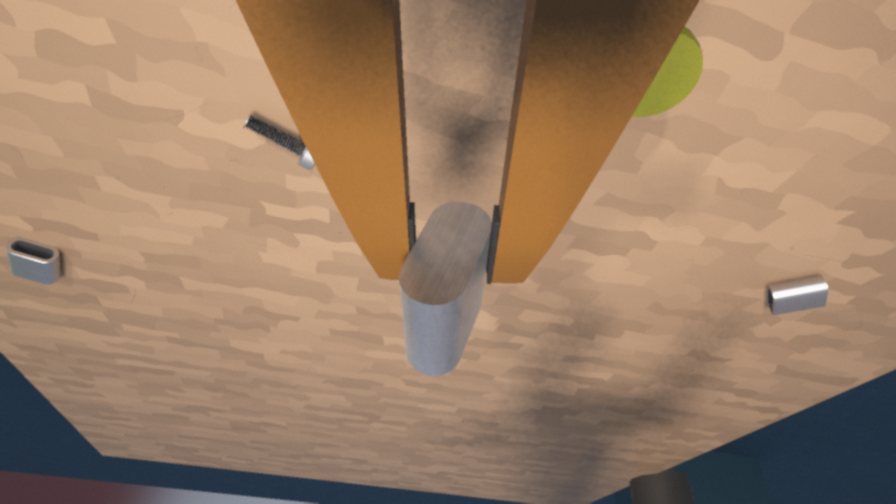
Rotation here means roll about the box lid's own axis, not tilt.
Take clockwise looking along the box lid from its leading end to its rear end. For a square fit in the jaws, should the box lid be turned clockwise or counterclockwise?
clockwise

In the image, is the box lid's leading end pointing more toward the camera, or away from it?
away

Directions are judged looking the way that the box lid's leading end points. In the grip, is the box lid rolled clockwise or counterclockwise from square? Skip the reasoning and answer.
clockwise
